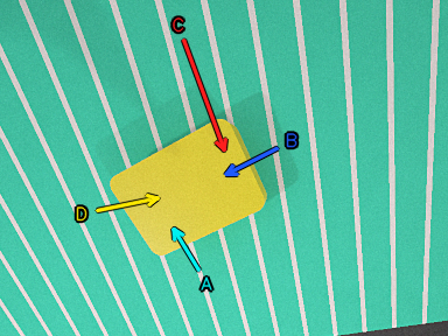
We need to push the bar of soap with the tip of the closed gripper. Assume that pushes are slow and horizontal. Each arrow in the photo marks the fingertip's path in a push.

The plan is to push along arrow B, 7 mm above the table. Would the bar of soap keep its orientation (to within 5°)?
Yes.
